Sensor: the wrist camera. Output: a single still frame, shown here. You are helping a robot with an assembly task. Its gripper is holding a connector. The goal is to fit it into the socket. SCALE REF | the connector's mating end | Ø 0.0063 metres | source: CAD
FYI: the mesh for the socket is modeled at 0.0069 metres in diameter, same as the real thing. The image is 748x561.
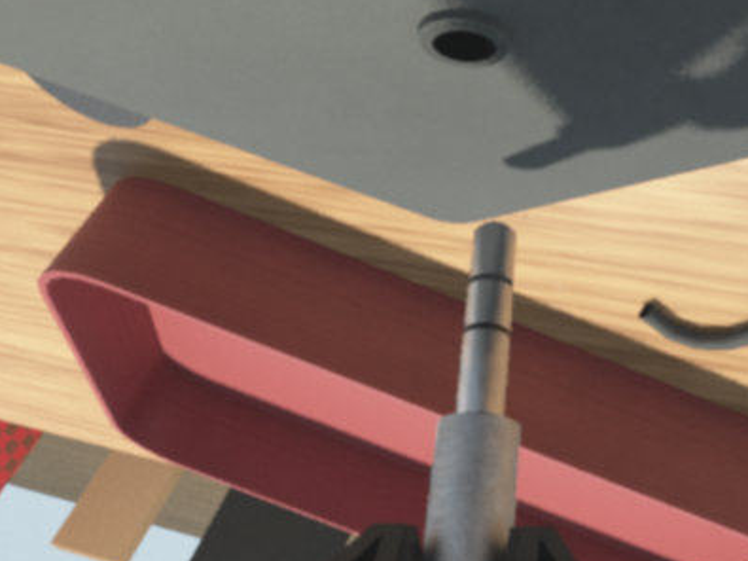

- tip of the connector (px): (495, 228)
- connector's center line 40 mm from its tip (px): (472, 502)
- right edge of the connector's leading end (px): (510, 230)
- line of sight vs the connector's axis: 60 deg
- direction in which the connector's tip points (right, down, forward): [0.02, -0.88, 0.47]
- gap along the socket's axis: 8 mm
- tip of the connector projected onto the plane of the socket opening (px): (499, 176)
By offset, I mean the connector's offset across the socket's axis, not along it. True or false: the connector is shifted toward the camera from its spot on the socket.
False
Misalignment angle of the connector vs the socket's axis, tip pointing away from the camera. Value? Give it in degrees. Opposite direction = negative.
13
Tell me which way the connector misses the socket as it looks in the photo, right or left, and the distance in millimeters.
Right, 5 millimeters
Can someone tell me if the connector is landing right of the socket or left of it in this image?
It's landing right of it.
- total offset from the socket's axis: 38 mm
